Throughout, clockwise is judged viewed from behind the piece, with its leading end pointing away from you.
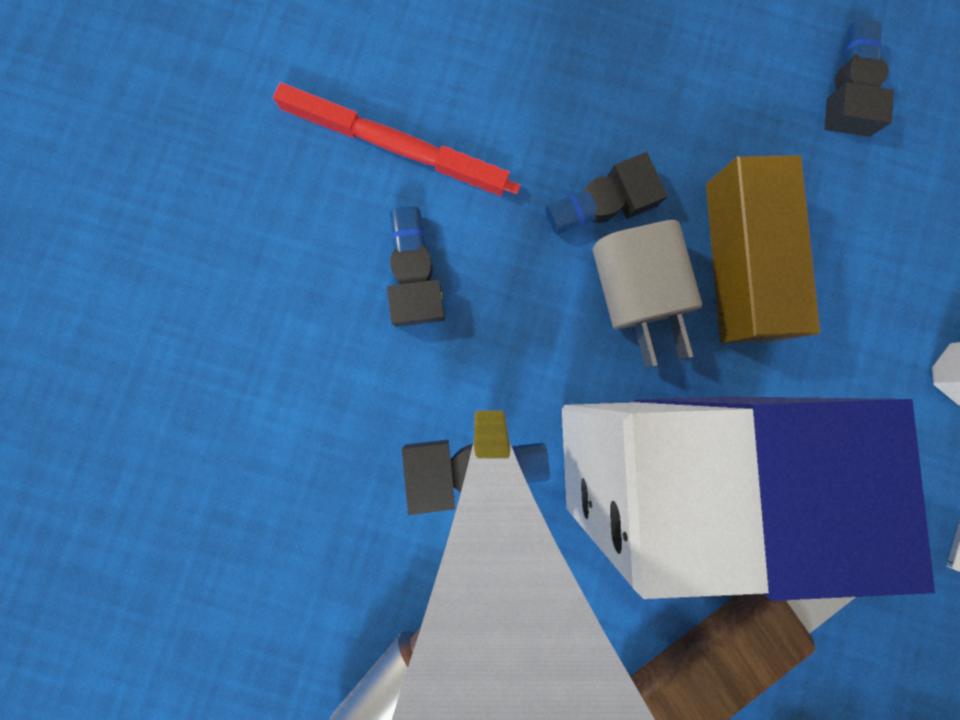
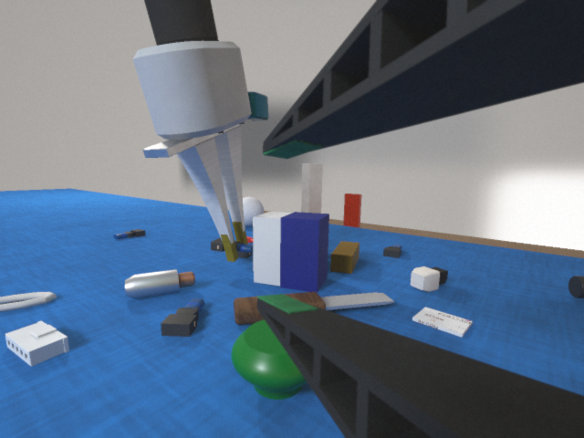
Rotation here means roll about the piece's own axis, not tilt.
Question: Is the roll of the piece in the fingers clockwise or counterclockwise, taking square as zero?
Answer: counterclockwise

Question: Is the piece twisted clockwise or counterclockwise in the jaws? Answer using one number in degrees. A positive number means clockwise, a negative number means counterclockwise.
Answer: -17
